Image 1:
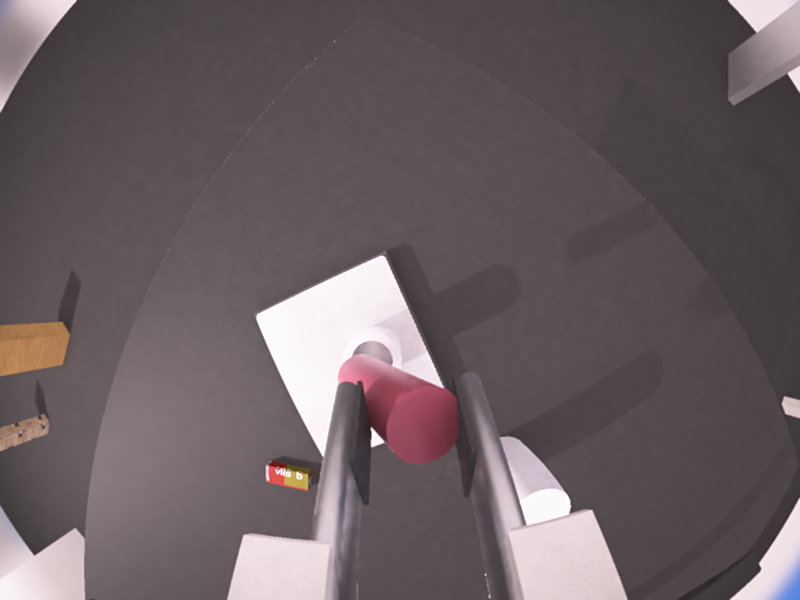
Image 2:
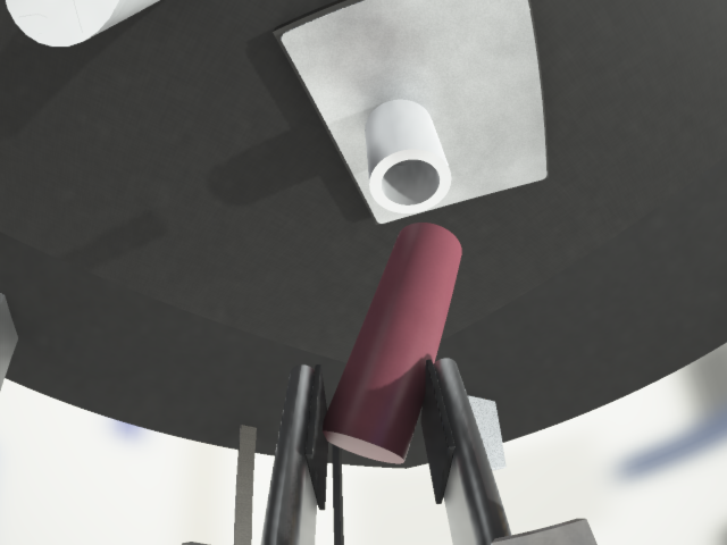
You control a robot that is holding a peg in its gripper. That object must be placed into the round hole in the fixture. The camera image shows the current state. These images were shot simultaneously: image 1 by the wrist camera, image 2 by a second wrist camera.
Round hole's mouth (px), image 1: [371, 361]
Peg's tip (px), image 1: [361, 378]
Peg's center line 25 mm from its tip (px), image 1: [377, 390]
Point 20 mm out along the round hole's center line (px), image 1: [368, 368]
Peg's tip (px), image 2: [429, 247]
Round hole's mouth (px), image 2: [410, 183]
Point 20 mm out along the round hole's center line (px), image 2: [417, 218]
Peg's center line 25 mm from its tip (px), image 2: [409, 308]
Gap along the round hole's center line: 35.0 mm
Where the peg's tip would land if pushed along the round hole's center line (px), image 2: [415, 181]
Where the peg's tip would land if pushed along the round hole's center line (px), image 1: [369, 363]

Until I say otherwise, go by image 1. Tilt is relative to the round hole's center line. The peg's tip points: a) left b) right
a

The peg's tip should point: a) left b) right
b

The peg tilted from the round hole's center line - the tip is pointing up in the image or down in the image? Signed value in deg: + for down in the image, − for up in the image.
2

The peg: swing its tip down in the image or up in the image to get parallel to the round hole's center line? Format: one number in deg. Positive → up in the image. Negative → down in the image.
2

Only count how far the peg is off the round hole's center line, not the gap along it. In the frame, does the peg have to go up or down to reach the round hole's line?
It has to go up in the frame.
